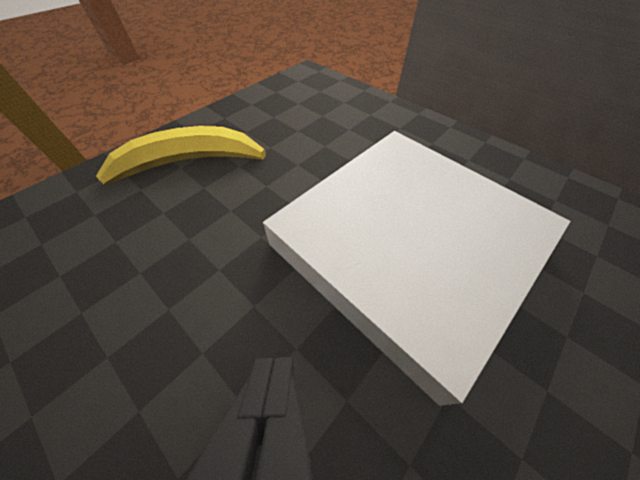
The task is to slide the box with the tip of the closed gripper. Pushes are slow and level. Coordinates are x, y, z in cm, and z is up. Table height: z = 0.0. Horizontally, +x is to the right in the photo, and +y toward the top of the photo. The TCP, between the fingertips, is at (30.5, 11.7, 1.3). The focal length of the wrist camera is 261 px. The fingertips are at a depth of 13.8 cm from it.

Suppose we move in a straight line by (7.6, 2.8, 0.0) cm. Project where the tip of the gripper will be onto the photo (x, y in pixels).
(407, 317)

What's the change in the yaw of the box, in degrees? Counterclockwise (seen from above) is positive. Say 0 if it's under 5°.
14
